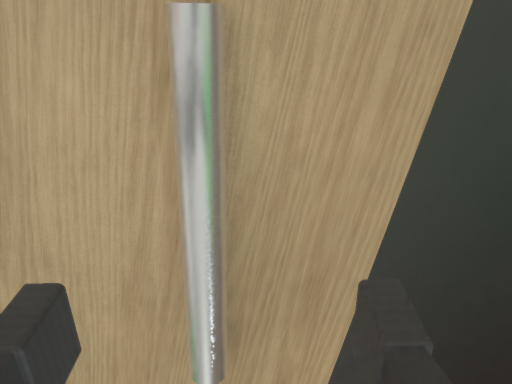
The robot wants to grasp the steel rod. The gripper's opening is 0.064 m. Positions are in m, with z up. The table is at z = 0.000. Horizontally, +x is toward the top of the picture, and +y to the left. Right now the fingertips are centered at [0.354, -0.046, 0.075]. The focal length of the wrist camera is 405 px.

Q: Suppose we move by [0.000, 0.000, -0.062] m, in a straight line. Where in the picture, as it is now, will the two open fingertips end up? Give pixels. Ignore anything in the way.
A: [142, 199] and [316, 197]

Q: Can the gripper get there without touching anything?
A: Yes

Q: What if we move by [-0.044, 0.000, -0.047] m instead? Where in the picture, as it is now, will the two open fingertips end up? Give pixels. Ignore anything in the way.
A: [146, 321] and [314, 319]

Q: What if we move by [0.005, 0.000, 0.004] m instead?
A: [62, 316] and [360, 312]

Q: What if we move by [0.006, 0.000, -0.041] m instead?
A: [122, 210] and [327, 208]

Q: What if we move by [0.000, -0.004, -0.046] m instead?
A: [143, 219] and [335, 217]

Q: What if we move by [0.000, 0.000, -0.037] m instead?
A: [122, 233] and [327, 231]
